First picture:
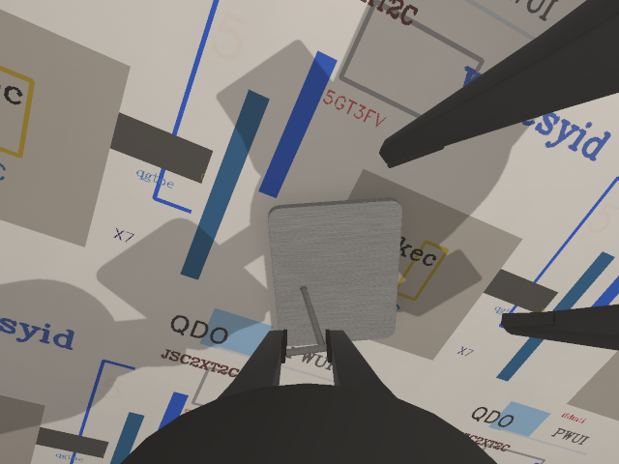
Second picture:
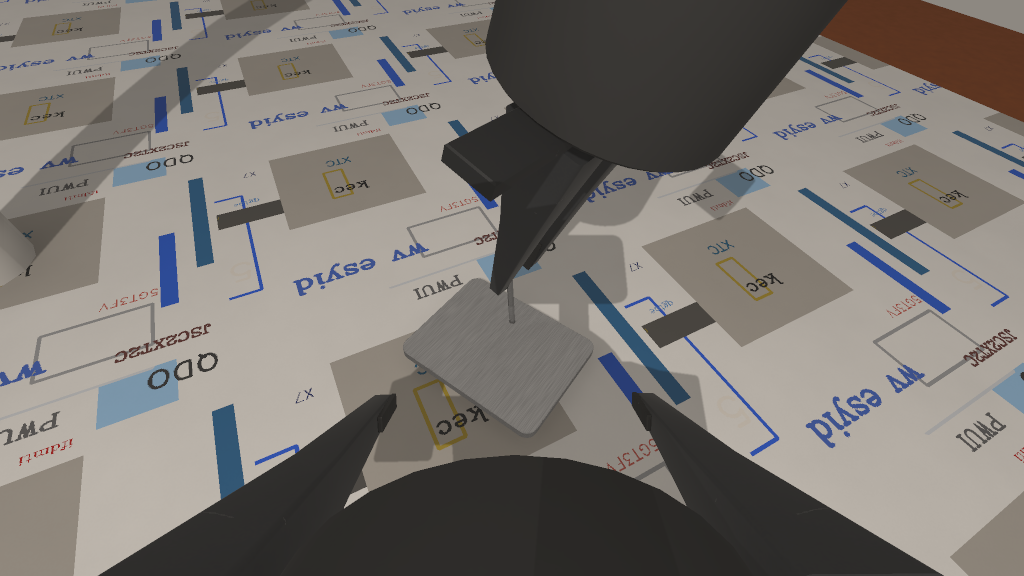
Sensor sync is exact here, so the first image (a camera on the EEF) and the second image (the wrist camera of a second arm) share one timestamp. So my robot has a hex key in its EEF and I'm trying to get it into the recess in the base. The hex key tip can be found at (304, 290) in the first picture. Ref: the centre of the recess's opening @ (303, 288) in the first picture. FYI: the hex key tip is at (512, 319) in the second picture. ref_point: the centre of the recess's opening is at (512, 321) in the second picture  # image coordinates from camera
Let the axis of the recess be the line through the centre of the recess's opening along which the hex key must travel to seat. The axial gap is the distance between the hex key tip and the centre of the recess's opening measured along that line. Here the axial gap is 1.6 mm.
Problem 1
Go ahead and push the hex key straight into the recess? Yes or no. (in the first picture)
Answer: No. Tilt the hex key's tail end 6° left, pivoting on its tip. Twist it 2° counterclockwise, as seen from its tail end. Then slide it straight in.
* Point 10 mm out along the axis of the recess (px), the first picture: (304, 299)
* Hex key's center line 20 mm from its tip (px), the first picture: (311, 313)
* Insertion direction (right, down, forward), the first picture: [-0.07, -0.44, 0.90]
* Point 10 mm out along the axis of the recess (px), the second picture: (512, 309)
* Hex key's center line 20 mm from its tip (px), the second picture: (510, 298)
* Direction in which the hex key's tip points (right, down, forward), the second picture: [0.04, 0.59, 0.80]
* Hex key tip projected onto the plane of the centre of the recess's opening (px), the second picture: (512, 321)
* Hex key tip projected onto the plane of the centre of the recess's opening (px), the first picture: (303, 288)
